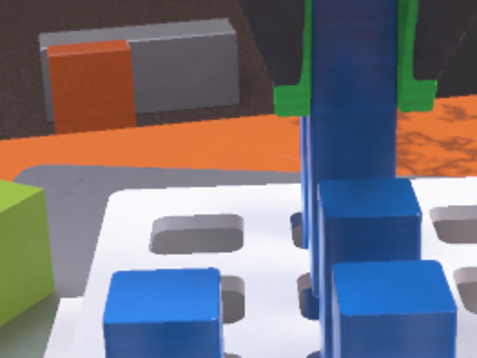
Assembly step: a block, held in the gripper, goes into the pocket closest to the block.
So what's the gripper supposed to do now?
It's lined up and straight, so guide it straight in.
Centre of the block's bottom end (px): [350, 278]
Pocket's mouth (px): [351, 294]
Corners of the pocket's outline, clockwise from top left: [295, 272], [397, 269], [411, 318], [301, 321]
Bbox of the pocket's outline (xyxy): [295, 269, 411, 321]
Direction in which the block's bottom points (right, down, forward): [0.04, 0.93, 0.37]
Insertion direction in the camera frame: [0.04, 0.93, 0.37]
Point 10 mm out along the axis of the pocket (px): [351, 243]

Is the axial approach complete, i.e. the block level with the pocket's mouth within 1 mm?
No
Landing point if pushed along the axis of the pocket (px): [350, 295]
